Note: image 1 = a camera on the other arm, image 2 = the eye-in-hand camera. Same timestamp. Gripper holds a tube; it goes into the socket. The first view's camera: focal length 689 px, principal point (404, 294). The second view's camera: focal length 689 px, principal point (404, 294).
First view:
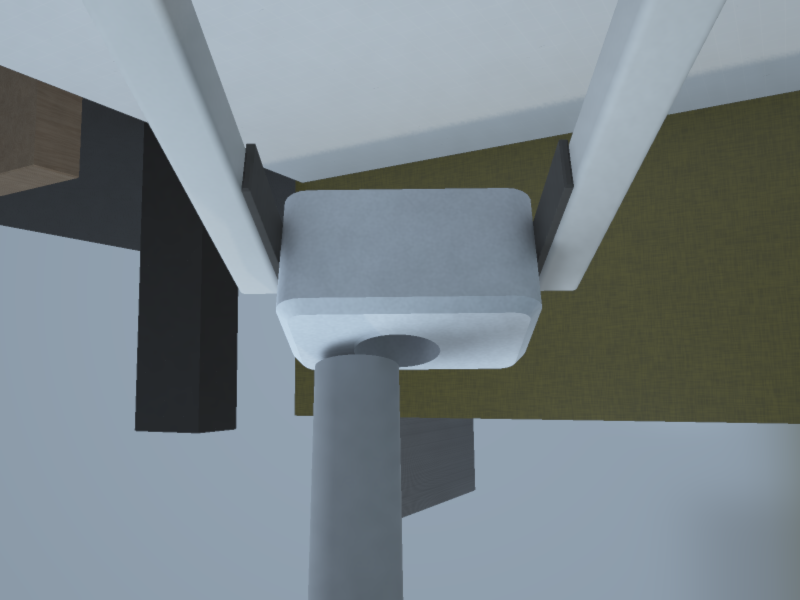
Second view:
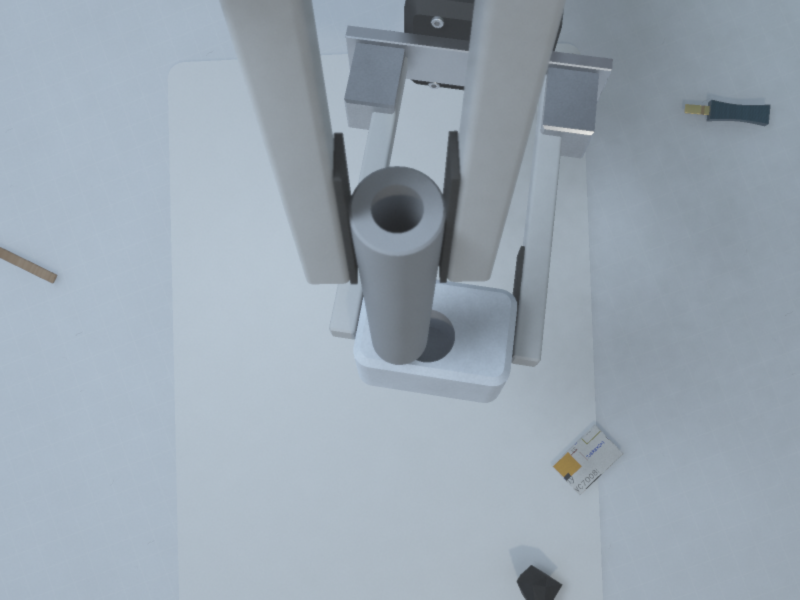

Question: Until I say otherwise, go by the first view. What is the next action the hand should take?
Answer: Swing the tube's tail end 4° toward the camera, pivoting on its tip. Move the tube 8.7 mm right and 3.4 mm toward the camera. Then guide it straight in.
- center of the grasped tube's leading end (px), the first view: (357, 367)
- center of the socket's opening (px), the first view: (397, 351)
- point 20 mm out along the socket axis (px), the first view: (397, 442)
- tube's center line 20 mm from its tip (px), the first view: (356, 459)
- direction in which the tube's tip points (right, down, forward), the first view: [-0.02, -0.92, 0.39]
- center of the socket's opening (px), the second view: (427, 335)
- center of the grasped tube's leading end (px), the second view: (399, 337)
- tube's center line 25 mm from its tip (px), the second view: (399, 317)
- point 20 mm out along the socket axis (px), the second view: (429, 315)
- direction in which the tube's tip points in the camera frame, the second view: [0.00, 0.30, 0.96]
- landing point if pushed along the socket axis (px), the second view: (399, 339)
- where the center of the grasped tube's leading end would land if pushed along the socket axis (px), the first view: (357, 357)
